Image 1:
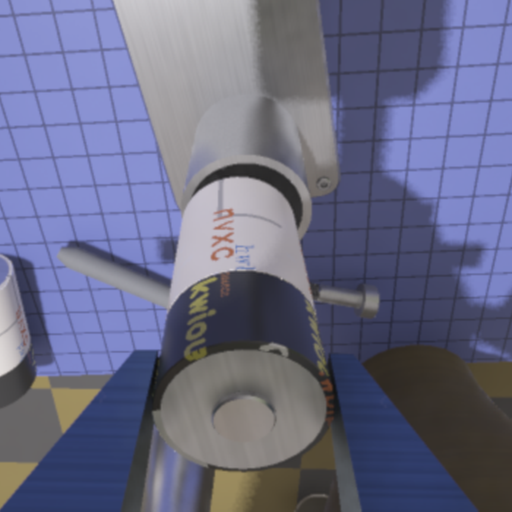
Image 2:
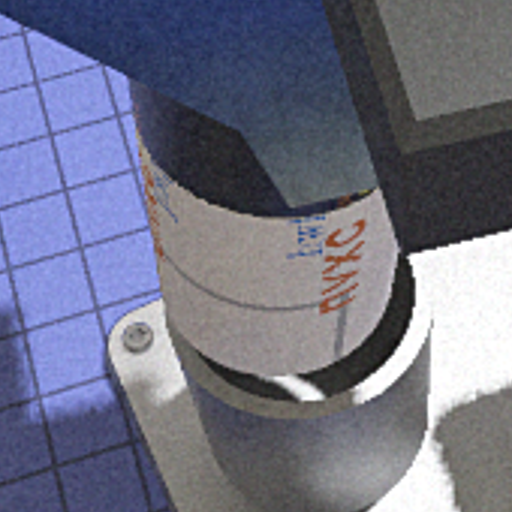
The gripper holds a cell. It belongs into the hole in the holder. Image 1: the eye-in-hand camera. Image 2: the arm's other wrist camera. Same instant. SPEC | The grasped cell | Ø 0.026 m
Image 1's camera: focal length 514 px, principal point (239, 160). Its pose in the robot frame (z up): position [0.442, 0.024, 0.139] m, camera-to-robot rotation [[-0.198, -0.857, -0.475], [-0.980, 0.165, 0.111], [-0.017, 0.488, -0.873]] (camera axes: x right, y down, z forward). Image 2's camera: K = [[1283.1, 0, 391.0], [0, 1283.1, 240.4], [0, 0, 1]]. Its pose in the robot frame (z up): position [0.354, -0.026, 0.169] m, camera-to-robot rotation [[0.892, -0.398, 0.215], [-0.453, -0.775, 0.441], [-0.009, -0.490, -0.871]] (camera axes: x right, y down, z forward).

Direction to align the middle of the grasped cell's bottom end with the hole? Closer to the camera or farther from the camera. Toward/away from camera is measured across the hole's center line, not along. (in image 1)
Closer

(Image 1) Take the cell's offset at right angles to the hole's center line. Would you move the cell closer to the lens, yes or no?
Yes

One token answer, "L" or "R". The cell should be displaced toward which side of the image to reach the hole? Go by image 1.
R

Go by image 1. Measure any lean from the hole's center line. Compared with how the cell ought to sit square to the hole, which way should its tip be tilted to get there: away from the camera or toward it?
Toward it

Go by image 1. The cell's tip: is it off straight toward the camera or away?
Away, by 5.2°.

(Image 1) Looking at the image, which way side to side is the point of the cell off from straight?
Left

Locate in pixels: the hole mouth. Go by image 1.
(246, 212)

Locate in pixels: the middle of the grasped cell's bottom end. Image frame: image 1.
(238, 227)

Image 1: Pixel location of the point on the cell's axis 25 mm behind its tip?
(240, 298)

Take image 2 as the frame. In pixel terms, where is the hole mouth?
(299, 292)

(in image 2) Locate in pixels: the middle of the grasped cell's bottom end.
(276, 269)

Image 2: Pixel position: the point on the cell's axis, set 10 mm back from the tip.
(277, 225)

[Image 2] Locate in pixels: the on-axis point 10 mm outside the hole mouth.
(292, 249)

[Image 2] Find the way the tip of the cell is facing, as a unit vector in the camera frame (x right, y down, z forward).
[-0.09, 0.48, 0.87]

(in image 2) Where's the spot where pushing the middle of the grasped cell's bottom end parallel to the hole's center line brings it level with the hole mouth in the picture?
(278, 283)

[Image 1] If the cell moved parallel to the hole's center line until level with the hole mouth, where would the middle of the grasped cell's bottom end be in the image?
(238, 218)
